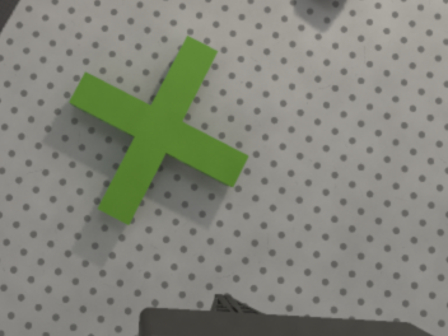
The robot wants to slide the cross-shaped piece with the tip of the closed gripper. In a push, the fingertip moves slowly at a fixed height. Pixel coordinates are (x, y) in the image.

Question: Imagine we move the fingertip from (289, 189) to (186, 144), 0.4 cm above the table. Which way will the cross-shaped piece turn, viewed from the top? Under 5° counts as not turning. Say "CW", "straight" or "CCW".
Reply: straight
